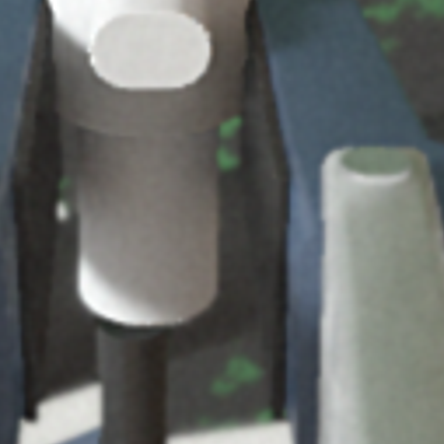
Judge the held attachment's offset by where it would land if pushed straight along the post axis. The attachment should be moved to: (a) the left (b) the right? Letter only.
a
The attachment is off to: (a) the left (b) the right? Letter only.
b
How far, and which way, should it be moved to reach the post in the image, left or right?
2 mm left
